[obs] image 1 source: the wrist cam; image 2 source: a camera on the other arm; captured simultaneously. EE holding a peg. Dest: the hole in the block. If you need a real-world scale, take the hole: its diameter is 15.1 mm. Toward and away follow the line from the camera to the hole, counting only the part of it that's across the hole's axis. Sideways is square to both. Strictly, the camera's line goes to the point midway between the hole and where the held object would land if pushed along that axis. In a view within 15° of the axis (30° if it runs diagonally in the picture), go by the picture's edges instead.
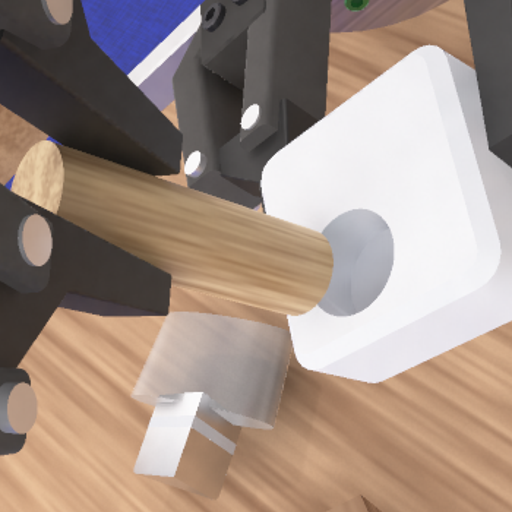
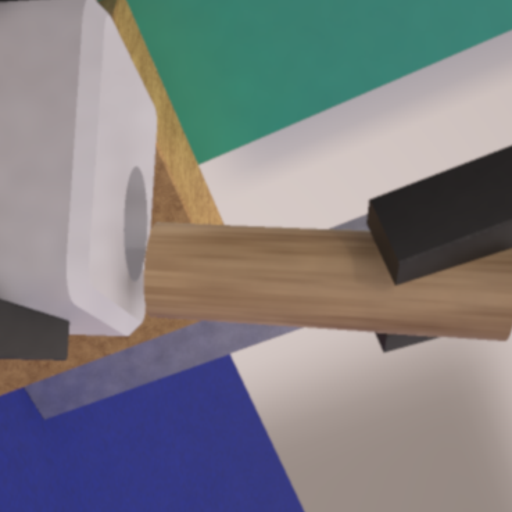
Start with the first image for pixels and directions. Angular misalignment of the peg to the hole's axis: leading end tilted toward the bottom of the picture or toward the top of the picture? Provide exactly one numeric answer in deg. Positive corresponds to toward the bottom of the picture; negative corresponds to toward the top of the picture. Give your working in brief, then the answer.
Leading end at [300, 272]
30 mm back along its center line: [128, 222]
If it were straight, that would be at [135, 220]
The difference has a component of 3.4 px toward the bottom of the picture
At about 8.4 px/mm, that's 3.4 / 8.4 = 0.4 mm
Its rear end leans asin(0.4 / 30) = 1° that way, so its leading end points toward the top of the picture
=> -1

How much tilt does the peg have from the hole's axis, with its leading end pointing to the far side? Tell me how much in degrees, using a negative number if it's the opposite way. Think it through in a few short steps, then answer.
Leading end at [300, 272]
30 mm back along its center line: [128, 222]
If it were straight, that would be at [135, 220]
The difference has a component of 6.5 px to the far side
At about 4.83 px/mm, that's 6.5 / 4.83 = 1.3 mm
Its rear end leans asin(1.3 / 30) = 2° that way, so its leading end points to the near side
=> -2

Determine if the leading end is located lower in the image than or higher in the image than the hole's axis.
lower

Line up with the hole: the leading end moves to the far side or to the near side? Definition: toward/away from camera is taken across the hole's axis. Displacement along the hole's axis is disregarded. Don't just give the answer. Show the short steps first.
The first image: leading end at [300, 272], hole at [349, 262]
The second image: leading end at [154, 270], hole at [136, 224]
Let g be the gap along the axis, d the offset away from the first image's camera, and s the offset downward in the first image
s ≈ 3.3 mm
In the first image it looks 5.9 mm out along the axis: 0.67 g + 0.75 d - 0.01 s = 5.9
In the second image it looks 2.5 mm out along the axis: 0.98 g - 0.17 d + 0.12 s = 2.5
Solving: g = 3.0 mm, d = 5.2 mm
=> near side
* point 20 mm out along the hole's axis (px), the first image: [247, 228]
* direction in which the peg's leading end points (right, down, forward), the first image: [0.78, 0.10, 0.62]
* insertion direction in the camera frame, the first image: [0.75, 0.10, 0.65]
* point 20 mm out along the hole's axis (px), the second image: [289, 224]
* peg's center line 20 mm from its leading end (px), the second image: [310, 278]
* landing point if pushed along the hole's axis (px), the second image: [131, 269]
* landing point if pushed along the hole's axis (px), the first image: [314, 277]
